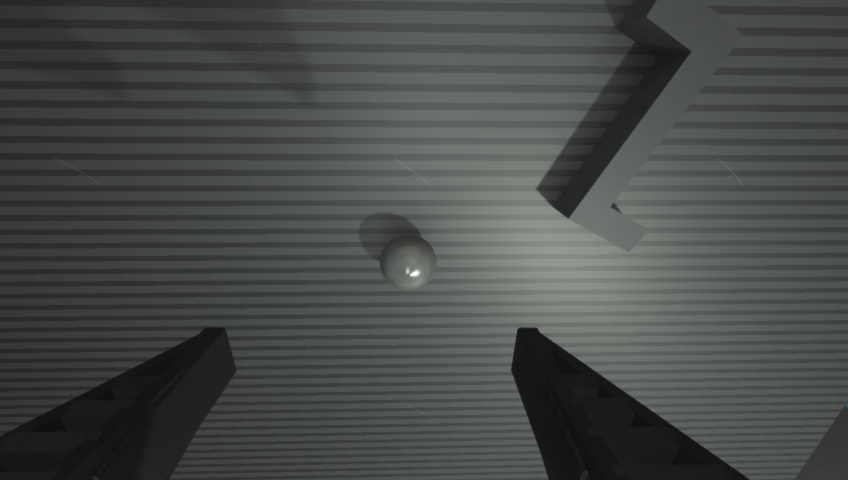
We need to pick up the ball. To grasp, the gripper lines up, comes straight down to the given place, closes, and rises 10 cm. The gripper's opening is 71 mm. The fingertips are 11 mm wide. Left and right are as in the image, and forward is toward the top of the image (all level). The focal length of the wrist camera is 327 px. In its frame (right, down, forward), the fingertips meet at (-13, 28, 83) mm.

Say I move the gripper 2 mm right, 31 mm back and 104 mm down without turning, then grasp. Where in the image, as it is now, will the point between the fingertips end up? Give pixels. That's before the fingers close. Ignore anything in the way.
(401, 268)

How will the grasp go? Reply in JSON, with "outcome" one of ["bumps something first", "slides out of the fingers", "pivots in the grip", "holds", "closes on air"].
{"outcome": "holds"}
